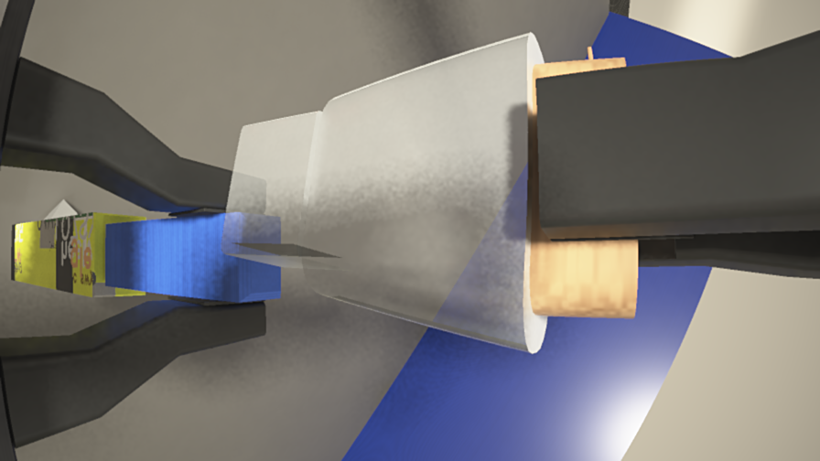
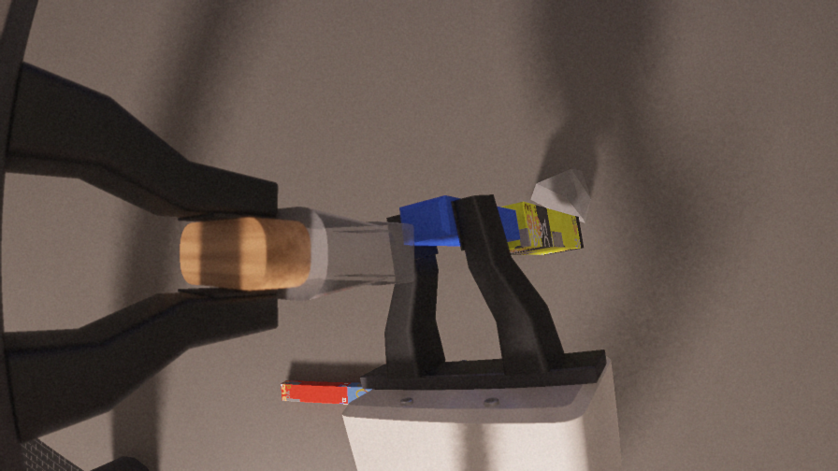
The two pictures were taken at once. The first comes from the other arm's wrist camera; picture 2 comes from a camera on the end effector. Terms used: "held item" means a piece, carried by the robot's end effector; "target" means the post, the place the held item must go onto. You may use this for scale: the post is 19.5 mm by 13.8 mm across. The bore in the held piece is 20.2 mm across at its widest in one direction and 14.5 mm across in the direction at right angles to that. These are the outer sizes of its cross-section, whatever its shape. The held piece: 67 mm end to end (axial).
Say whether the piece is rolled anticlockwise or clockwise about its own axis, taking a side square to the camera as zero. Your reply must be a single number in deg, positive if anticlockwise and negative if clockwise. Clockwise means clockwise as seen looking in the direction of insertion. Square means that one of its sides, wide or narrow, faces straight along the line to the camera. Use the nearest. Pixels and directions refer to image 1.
-17

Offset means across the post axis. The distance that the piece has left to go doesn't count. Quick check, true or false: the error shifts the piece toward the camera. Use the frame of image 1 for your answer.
True

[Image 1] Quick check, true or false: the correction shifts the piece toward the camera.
False

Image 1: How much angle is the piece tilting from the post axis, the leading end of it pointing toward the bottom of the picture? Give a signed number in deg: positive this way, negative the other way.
-1

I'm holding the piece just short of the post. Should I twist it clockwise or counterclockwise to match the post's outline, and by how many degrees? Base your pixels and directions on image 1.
Counterclockwise, 9 degrees.

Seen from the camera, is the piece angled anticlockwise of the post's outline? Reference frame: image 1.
No
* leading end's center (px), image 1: [263, 199]
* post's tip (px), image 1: [266, 257]
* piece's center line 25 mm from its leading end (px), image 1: [371, 193]
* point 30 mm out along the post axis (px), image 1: [383, 257]
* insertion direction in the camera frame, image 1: [-0.90, 0.03, 0.43]
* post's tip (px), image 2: [421, 220]
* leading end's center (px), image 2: [383, 253]
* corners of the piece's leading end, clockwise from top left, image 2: [355, 226], [414, 224], [414, 282], [356, 280]
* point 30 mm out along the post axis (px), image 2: [364, 214]
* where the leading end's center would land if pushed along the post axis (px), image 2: [397, 253]
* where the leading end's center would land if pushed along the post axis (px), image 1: [236, 202]
